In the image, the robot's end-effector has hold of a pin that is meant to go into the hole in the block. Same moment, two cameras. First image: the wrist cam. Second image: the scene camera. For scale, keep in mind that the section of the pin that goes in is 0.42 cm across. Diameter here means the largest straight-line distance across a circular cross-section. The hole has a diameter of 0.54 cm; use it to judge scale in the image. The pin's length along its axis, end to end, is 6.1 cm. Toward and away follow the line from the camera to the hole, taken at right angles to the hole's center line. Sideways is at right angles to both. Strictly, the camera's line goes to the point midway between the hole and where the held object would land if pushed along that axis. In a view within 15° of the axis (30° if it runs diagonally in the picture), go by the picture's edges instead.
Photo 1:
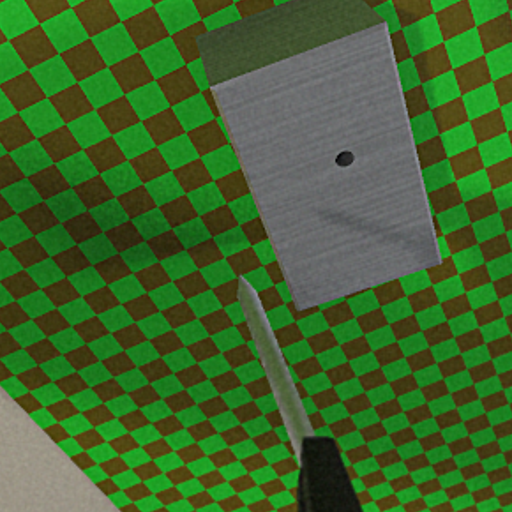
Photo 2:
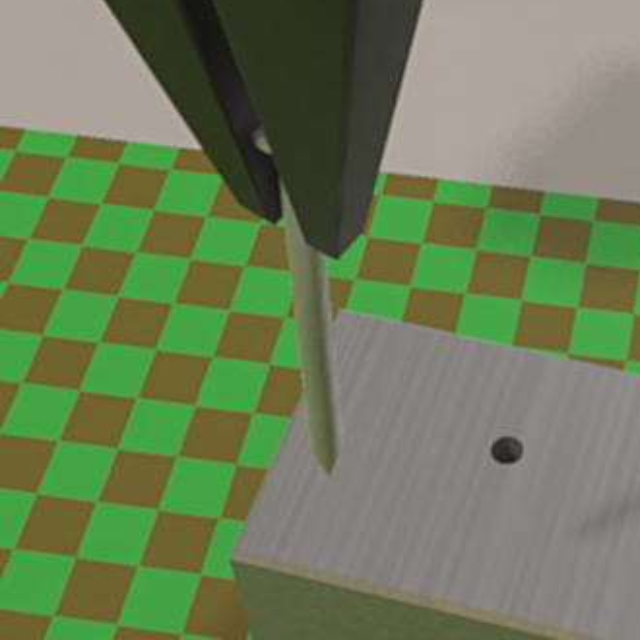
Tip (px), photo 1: (239, 275)
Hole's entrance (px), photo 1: (344, 159)
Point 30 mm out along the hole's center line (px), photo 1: (382, 222)
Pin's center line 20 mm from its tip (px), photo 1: (265, 342)
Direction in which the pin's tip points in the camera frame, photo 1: [-0.17, -0.42, 0.89]
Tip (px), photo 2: (329, 474)
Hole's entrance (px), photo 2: (507, 450)
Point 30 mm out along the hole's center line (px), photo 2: (502, 341)
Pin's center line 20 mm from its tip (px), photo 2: (319, 374)
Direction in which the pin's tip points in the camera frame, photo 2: [-0.05, 0.72, 0.69]
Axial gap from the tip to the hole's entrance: 44.9 mm
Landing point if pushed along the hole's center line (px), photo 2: (360, 634)
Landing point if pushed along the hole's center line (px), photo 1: (213, 168)
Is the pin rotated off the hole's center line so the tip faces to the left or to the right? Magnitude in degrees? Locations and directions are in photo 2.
2 degrees left
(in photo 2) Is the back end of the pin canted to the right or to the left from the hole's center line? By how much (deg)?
2 degrees right
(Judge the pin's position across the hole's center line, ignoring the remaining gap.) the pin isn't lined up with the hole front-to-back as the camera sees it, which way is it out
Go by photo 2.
forward, toward the camera
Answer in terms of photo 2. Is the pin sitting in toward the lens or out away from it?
in
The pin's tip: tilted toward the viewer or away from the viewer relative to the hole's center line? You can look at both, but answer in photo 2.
Toward
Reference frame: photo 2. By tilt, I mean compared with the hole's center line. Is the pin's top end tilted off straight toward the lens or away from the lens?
Away from the lens, 5 degrees.
